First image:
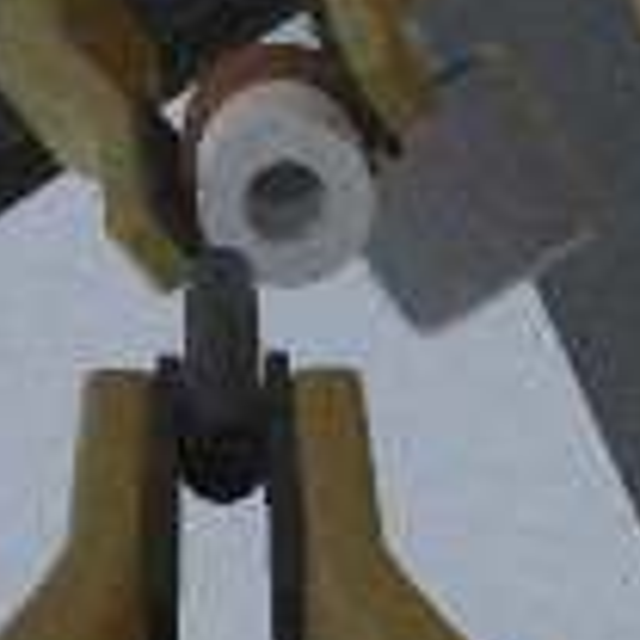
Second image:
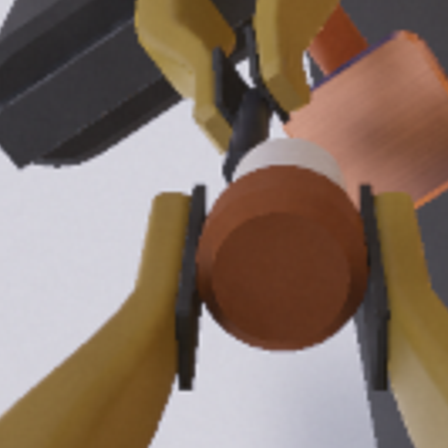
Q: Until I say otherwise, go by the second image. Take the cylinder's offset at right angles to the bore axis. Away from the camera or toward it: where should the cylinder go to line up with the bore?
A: Toward it
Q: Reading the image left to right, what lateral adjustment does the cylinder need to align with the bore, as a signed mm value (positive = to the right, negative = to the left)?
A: +5.5 mm
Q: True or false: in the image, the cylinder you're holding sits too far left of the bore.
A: True
